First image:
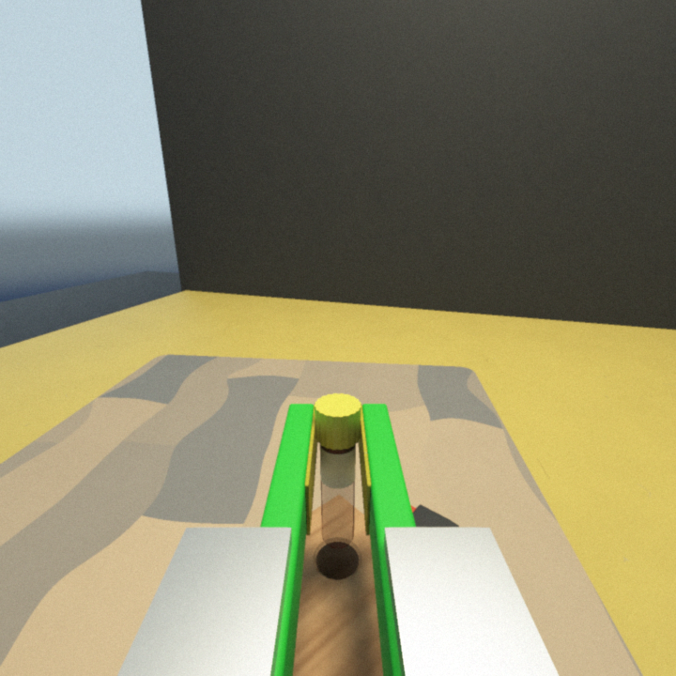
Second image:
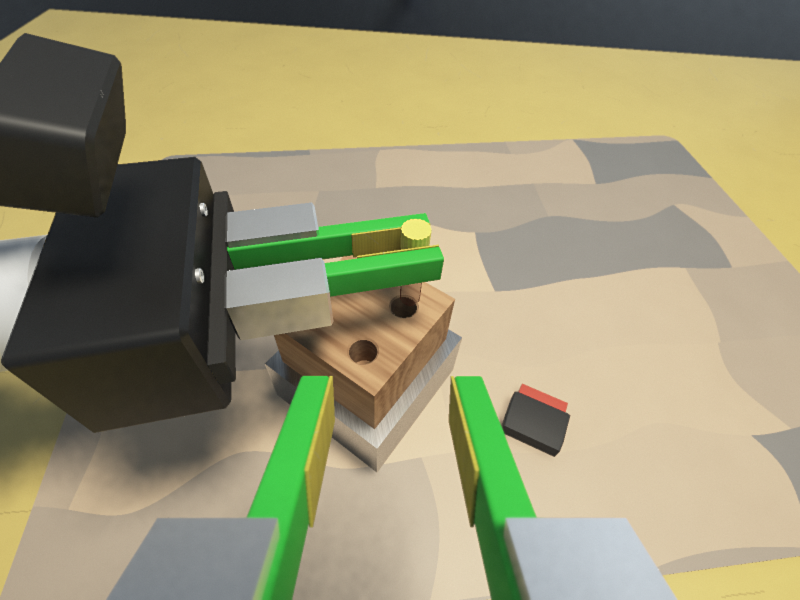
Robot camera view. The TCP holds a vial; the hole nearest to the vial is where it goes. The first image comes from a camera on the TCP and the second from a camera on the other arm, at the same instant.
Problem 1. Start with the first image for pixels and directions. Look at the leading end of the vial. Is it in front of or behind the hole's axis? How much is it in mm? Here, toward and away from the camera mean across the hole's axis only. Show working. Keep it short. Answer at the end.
The first image: tip at (337, 536), hole at (337, 557)
The second image: tip at (409, 298), hole at (404, 306)
Let g be the gap along the axis, d the offset away from the first image's camera, and s the offset to the right in the first image
s ≈ 0.1 mm
In the first image it looks 5.5 mm out along the axis: 0.65 g + 0.76 d = 5.5
In the second image it looks 2.4 mm across the axis (right is positive): 0.95 d + 0.3 s = 2.4
Solving: g = 5.5 mm, d = 2.5 mm
So: behind, 2.5 mm
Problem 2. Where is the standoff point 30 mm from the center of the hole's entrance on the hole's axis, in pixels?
(337, 475)
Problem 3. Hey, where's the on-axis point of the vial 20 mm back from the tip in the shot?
(337, 482)
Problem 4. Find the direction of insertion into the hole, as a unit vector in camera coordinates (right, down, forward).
[0.00, 0.94, 0.34]
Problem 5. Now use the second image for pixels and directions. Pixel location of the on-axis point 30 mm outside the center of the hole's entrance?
(407, 264)
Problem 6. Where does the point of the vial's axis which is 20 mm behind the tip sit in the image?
(412, 270)
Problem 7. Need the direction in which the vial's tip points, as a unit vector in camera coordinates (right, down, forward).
[-0.03, 0.61, 0.79]
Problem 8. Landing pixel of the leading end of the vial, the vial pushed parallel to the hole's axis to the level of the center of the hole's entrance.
(409, 305)
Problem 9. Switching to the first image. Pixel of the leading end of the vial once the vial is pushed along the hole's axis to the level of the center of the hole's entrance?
(337, 550)
